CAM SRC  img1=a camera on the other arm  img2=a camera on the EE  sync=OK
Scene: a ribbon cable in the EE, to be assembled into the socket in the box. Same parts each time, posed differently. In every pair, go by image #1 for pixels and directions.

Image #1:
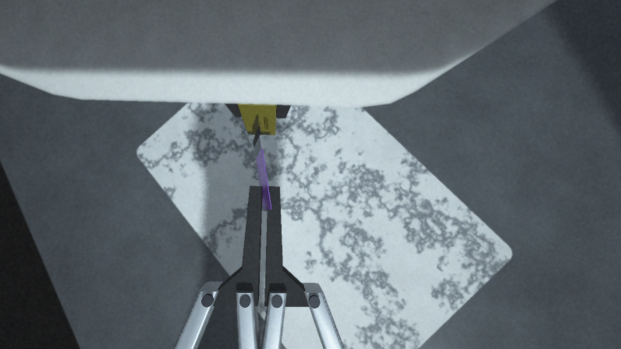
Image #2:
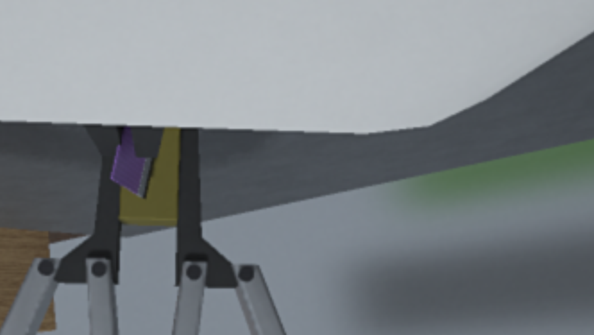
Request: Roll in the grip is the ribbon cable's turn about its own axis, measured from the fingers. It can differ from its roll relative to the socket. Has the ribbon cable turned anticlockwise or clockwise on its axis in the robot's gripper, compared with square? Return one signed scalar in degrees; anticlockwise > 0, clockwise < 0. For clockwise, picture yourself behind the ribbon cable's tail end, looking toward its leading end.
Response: -10.5
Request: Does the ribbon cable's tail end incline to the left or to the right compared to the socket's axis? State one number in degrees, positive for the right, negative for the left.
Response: 10.1
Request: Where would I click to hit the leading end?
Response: (256, 134)
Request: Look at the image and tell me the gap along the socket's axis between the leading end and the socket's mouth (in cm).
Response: 0.89

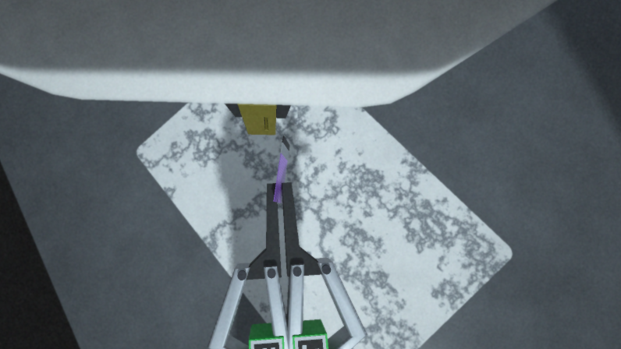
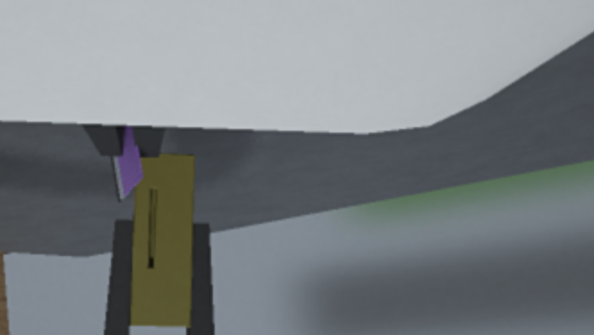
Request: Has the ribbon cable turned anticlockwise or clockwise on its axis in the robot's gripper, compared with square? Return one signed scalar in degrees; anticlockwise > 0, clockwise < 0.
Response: 12.0
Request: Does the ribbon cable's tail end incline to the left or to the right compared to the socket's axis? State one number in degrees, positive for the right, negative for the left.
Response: -7.3
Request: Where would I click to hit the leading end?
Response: (286, 140)
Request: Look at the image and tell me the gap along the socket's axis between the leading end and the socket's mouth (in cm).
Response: 0.46
